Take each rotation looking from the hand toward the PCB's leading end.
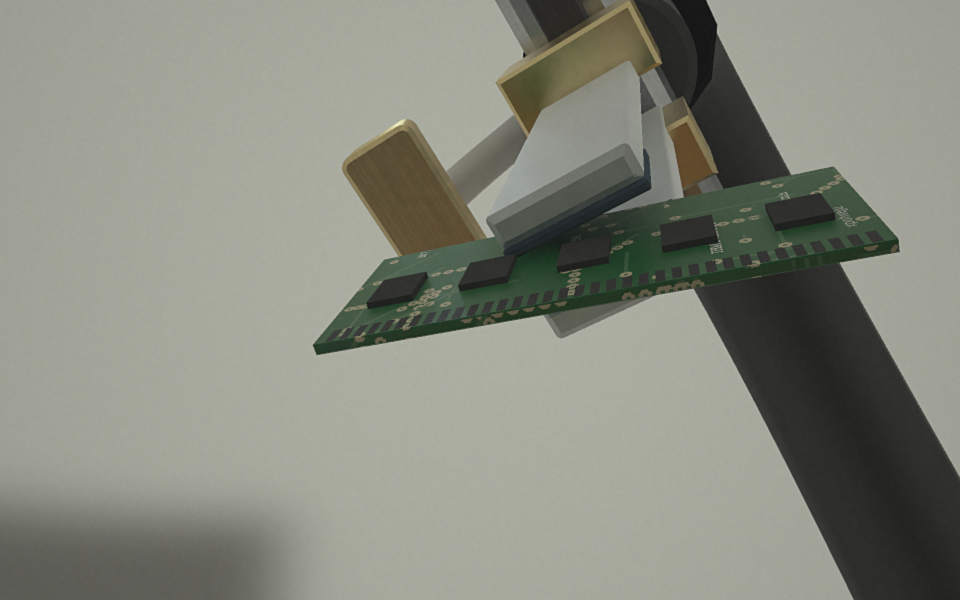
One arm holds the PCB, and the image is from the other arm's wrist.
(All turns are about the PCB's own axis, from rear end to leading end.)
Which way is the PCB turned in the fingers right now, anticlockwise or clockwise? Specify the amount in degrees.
16° anticlockwise

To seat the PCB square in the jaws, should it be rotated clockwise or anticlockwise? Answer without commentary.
Clockwise
